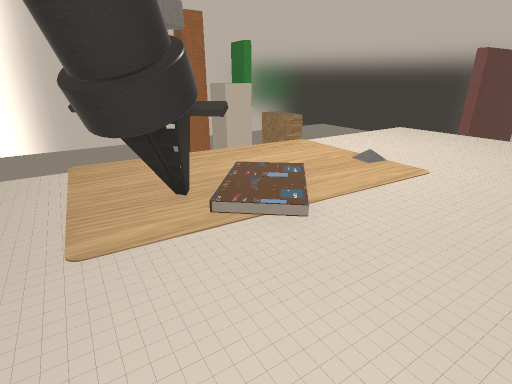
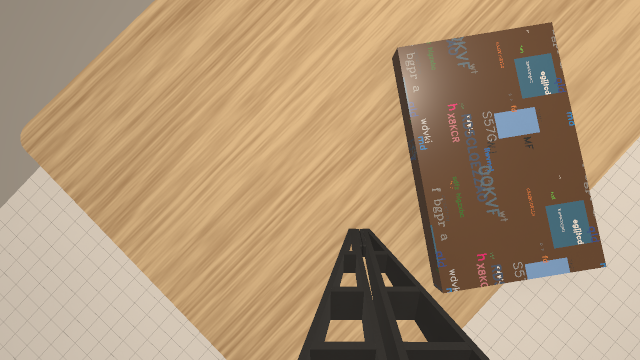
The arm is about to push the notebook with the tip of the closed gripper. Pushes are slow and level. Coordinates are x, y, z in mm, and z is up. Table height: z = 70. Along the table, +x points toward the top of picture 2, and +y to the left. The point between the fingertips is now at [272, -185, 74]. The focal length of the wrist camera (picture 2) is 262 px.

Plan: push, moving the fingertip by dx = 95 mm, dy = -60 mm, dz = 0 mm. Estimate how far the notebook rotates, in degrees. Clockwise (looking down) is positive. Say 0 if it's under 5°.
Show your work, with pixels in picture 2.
The push goes from [358, 234] to [466, 61].
In picture 2, it goes mostly up.
The center of mass is at [492, 155].
The push's line passes left of the center of mass.
Pushing up, left of the center of mass, turns it clockwise.
Answer: 28
